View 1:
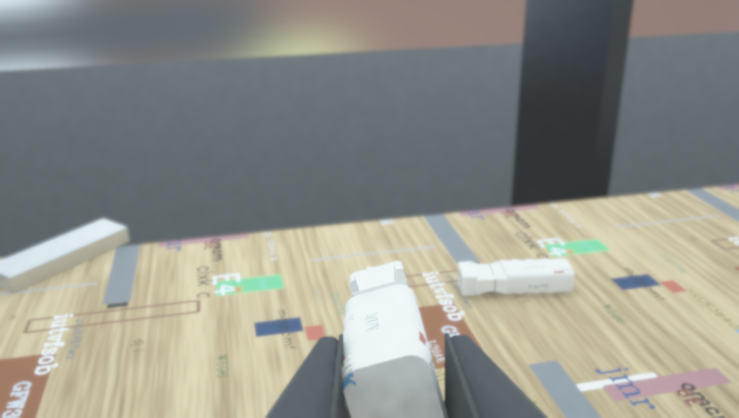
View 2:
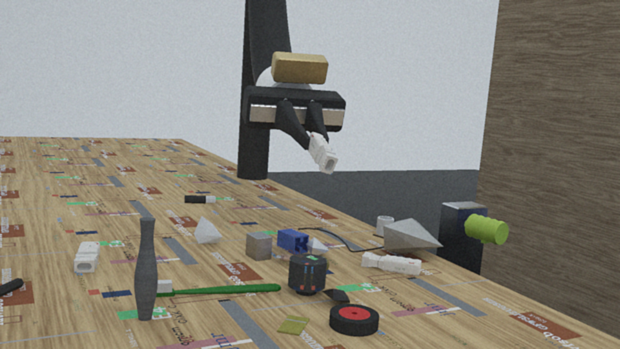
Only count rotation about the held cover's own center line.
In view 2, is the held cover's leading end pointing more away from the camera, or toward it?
Toward

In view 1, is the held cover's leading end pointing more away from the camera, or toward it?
Away

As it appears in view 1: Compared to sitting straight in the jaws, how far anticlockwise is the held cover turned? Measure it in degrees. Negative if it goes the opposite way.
15
